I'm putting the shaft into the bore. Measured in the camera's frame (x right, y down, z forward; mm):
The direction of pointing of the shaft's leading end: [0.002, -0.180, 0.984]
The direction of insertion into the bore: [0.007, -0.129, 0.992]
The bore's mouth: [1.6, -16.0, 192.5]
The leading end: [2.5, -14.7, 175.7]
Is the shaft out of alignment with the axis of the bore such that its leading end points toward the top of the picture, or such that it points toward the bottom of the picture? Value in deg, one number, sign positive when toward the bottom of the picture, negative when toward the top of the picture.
-3
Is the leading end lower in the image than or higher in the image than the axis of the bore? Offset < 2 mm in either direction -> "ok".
ok
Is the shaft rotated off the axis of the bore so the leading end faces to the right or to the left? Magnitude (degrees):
0 degrees
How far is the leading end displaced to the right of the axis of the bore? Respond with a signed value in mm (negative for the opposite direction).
1
